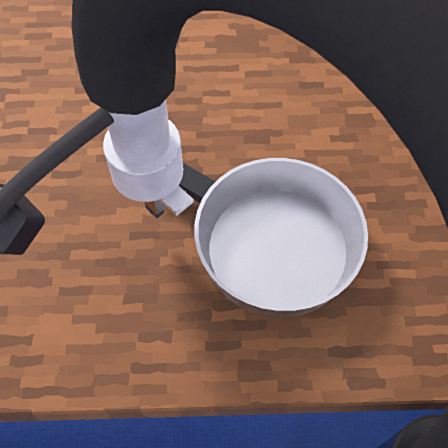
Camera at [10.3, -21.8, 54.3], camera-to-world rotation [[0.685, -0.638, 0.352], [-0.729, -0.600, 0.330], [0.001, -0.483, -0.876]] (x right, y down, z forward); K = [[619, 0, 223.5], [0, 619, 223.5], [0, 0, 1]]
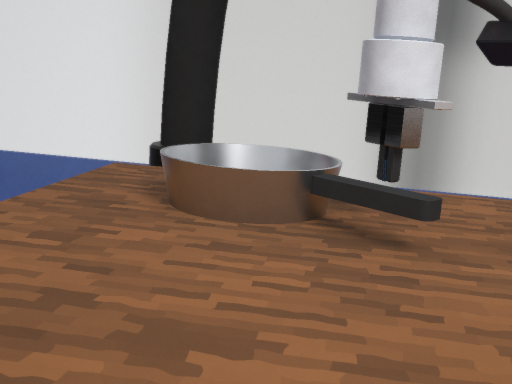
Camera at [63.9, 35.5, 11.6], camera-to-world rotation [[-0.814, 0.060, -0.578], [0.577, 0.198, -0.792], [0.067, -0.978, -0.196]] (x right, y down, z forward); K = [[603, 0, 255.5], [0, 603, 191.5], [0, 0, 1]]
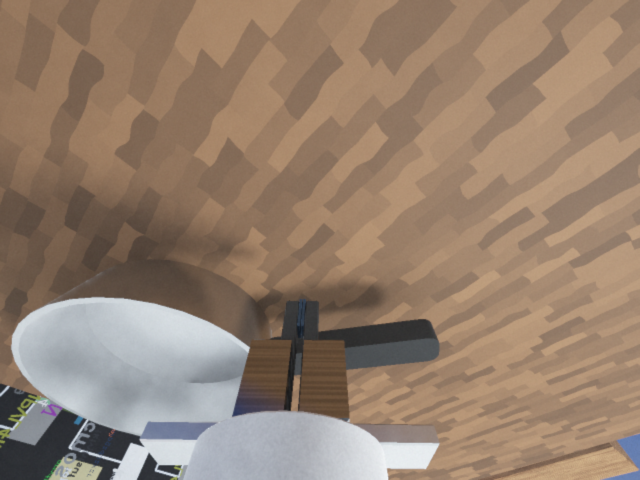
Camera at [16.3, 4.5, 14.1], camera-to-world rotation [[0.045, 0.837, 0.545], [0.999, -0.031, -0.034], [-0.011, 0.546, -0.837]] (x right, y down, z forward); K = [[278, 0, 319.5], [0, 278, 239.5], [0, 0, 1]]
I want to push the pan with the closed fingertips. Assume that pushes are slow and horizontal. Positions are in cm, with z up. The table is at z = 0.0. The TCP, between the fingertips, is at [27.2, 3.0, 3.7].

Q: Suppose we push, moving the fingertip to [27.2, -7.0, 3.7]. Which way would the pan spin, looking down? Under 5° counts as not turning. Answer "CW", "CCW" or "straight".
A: CCW

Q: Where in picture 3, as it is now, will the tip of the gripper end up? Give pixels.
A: [119, 309]

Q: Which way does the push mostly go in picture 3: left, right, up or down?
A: left

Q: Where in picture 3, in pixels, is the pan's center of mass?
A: [182, 346]

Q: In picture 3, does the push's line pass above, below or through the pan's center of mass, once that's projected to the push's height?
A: Above it
